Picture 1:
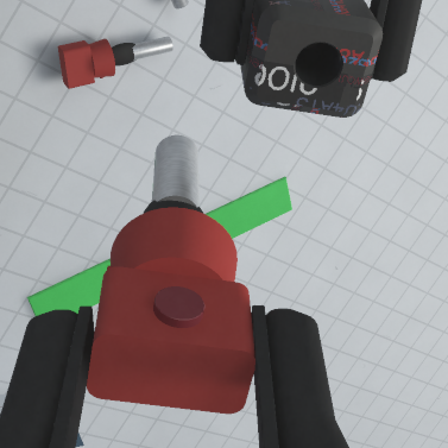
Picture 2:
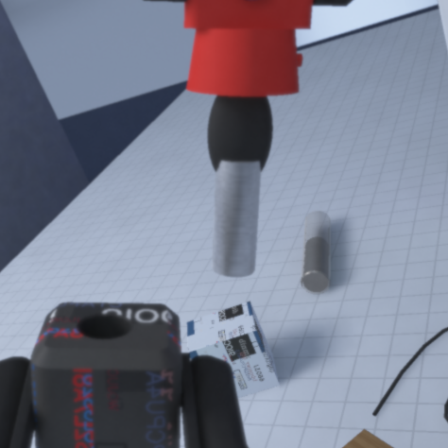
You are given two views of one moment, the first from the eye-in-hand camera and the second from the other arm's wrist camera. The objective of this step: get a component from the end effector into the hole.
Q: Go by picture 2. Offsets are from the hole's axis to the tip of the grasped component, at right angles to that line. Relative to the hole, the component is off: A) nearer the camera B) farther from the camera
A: B
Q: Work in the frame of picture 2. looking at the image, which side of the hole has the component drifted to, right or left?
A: right
